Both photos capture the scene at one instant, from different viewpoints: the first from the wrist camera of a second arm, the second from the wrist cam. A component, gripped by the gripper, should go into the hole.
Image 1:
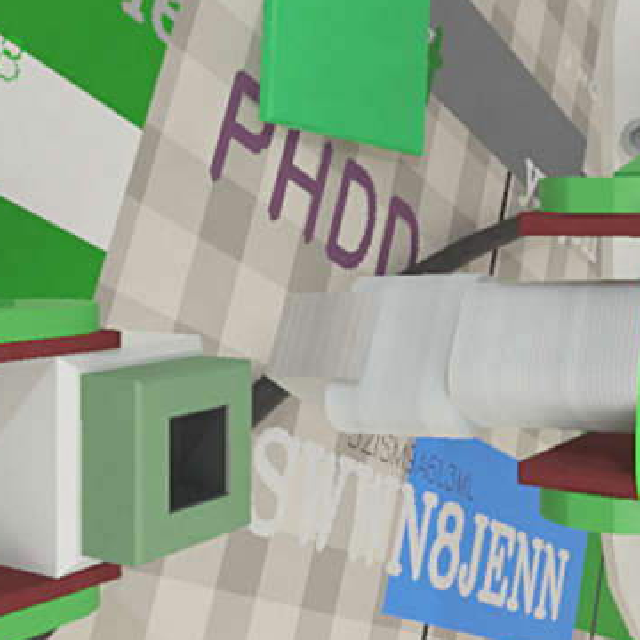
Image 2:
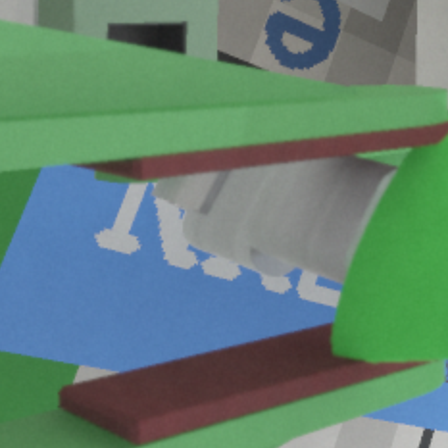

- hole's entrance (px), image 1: (200, 457)
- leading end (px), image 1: (298, 352)
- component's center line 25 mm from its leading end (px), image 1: (605, 355)
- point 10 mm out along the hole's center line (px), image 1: (300, 471)
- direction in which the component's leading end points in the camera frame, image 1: [-0.85, 0.05, 0.52]
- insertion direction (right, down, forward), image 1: [-0.85, 0.00, 0.52]
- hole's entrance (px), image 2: (147, 63)
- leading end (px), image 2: (200, 173)
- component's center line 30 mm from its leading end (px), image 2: (410, 238)
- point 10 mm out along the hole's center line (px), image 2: (203, 69)
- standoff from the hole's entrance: 0.98 cm
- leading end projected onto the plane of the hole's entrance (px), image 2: (145, 162)
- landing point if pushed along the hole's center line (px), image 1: (200, 344)

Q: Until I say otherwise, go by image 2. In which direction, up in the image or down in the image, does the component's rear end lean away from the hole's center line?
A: down

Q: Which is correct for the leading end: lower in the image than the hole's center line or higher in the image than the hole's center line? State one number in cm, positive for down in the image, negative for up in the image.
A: +0.90

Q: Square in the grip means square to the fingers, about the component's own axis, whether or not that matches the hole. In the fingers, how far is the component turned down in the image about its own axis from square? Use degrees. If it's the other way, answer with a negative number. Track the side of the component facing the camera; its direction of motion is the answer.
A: -30

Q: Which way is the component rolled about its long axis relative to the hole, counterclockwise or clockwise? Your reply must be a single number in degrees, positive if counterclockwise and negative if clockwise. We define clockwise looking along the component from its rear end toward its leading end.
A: -30

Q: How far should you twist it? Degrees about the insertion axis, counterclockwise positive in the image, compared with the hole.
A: +30

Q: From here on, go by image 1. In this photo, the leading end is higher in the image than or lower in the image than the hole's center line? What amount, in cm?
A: higher, 0.90 cm

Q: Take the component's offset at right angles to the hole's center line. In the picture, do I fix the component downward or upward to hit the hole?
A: Fix it downward in the picture.
